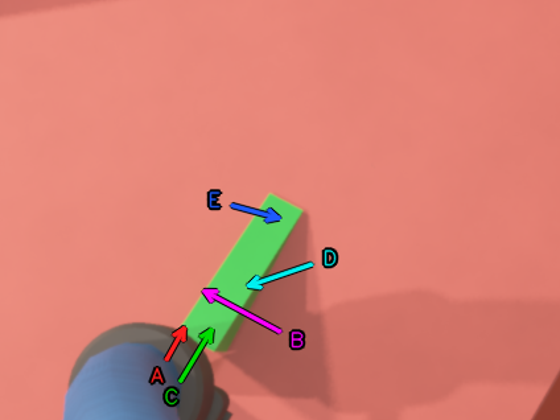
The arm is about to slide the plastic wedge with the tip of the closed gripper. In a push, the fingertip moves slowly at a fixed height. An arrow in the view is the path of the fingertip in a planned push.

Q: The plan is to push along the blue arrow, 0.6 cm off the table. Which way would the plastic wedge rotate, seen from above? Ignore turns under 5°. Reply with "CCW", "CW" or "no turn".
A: CW

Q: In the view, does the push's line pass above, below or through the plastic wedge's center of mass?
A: Above it

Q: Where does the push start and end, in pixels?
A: From (232, 205) to (278, 218)
